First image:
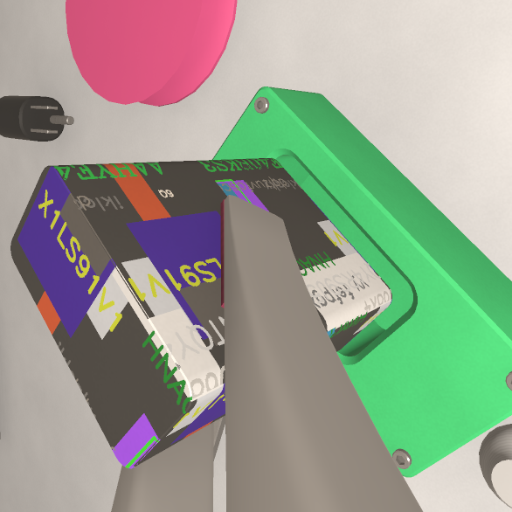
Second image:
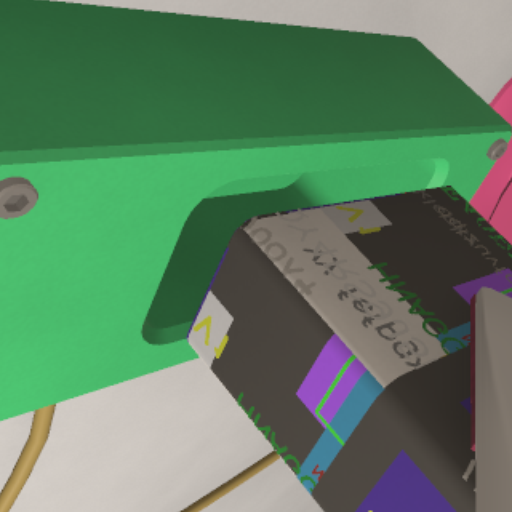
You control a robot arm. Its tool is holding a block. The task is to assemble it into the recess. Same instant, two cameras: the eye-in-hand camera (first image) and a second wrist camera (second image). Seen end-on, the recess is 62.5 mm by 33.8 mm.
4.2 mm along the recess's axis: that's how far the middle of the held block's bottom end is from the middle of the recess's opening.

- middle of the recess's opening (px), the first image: (311, 253)
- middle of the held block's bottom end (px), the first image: (300, 251)
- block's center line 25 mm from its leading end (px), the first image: (250, 265)
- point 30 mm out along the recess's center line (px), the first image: (252, 270)
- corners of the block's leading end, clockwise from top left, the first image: (270, 152), (398, 297), (332, 356), (223, 216)
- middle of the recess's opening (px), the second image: (314, 244)
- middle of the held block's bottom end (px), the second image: (333, 256)
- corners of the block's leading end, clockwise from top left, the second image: (239, 217), (458, 183), (395, 283), (179, 347)
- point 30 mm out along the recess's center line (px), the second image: (415, 355)
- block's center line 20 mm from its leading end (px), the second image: (400, 330)
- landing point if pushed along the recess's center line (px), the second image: (320, 242)
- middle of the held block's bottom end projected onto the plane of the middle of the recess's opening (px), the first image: (308, 250)
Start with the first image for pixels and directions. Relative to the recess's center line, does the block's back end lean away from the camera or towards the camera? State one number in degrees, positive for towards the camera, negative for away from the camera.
0
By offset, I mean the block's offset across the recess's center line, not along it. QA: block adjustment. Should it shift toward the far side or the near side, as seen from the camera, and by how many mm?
Near side, 0.9 mm
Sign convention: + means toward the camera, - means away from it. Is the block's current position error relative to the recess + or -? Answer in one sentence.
The error is -.
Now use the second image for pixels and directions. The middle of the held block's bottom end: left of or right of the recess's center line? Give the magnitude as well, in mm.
1.1 mm right
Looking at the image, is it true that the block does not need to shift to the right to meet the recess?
Yes
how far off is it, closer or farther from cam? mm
farther, 1.2 mm
